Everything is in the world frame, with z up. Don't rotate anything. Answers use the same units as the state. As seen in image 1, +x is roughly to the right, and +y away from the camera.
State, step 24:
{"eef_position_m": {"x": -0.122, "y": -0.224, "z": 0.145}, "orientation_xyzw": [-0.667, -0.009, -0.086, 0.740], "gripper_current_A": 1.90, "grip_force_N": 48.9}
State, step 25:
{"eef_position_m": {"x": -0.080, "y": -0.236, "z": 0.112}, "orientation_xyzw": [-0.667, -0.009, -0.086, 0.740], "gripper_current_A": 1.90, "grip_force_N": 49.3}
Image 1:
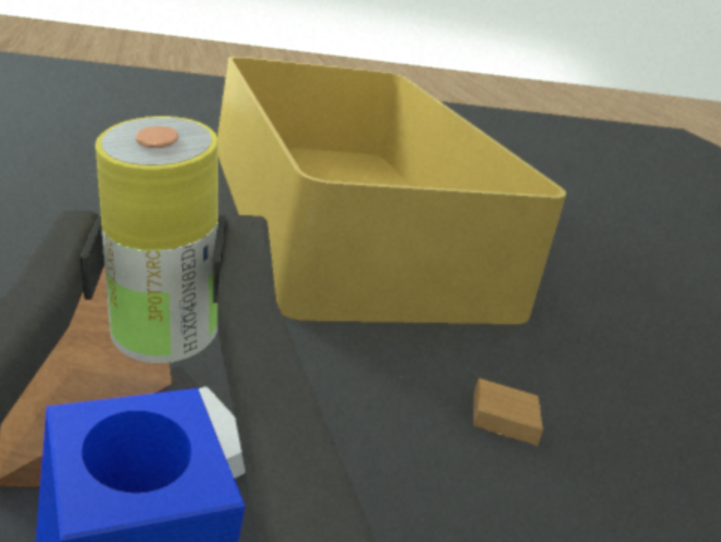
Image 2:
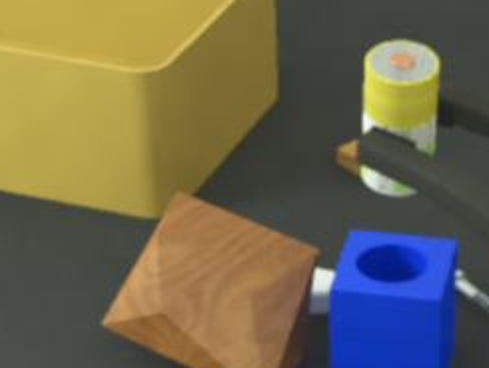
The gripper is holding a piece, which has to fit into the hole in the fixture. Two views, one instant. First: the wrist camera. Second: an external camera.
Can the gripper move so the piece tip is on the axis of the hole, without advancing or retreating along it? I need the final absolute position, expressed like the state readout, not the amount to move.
{"x": -0.083, "y": -0.236, "z": 0.112}
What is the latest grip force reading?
49.3 N
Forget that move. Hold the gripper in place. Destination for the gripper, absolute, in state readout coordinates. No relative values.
{"x": -0.080, "y": -0.236, "z": 0.112}
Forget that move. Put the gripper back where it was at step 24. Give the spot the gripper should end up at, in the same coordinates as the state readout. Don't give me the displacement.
{"x": -0.122, "y": -0.224, "z": 0.145}
